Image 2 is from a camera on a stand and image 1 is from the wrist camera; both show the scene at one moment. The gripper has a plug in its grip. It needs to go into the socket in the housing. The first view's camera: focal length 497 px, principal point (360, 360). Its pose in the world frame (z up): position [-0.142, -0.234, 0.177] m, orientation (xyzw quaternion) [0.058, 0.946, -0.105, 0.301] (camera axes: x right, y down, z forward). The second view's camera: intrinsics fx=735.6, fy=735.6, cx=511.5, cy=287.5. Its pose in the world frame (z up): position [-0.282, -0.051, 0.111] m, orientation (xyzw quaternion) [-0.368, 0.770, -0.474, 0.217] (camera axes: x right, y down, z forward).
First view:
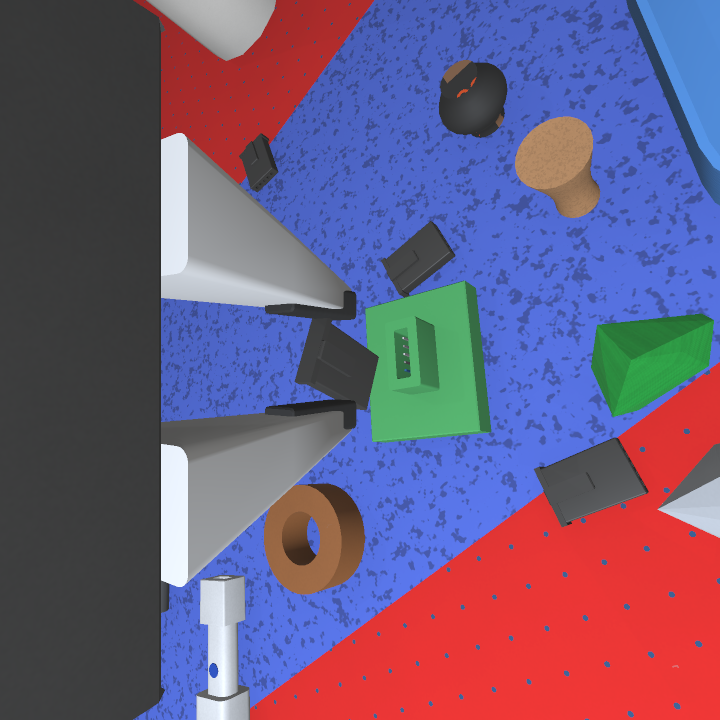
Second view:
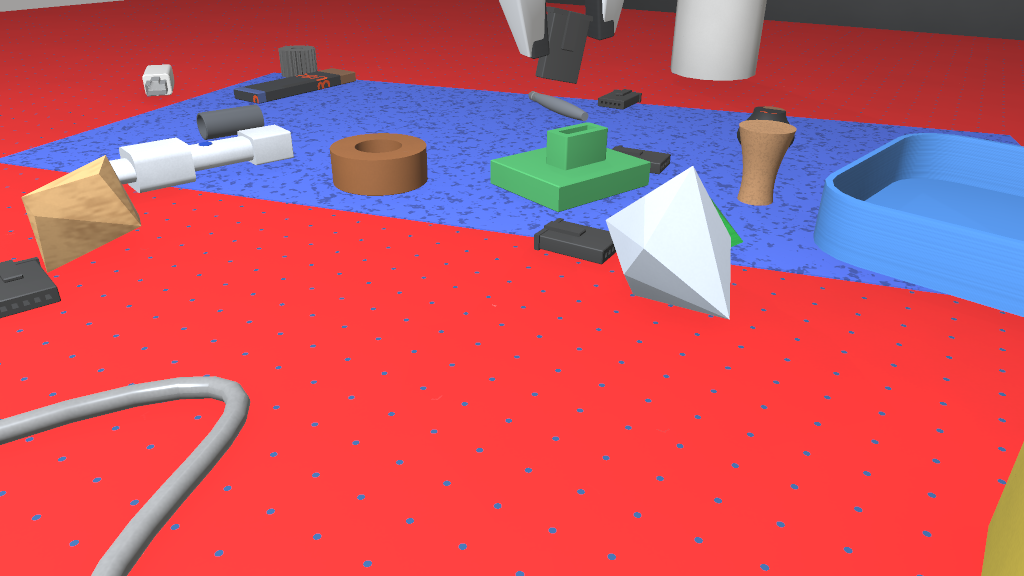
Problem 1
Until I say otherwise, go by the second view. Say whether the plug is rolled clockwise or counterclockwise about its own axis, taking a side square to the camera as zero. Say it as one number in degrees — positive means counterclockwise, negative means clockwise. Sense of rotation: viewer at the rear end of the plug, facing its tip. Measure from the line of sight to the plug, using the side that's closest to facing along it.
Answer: +34.3
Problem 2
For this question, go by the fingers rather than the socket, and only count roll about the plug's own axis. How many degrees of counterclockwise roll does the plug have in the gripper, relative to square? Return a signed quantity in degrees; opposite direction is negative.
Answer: +0.8
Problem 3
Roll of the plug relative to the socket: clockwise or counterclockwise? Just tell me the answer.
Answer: clockwise
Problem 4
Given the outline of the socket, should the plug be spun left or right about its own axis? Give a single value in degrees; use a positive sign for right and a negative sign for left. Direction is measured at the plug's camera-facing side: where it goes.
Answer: +9.9
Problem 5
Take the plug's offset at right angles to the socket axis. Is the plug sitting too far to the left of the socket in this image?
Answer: Yes
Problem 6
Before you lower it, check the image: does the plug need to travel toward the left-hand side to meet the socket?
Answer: No
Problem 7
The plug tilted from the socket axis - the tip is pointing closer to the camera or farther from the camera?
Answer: closer
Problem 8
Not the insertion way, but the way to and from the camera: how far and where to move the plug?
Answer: 9.1 mm farther from the camera
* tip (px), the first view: (366, 382)
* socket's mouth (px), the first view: (402, 353)
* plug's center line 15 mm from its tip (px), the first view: (337, 365)
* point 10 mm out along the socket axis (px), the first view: (387, 348)
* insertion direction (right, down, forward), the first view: [0.58, 0.16, 0.80]
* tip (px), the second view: (556, 80)
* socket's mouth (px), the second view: (577, 129)
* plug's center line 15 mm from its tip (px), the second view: (563, 42)
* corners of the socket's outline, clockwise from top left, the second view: (558, 131), (588, 124), (597, 127), (567, 134)
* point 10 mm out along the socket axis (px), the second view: (579, 106)
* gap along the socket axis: 22.7 mm
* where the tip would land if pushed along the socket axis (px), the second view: (553, 134)
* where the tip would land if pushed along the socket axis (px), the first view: (403, 391)
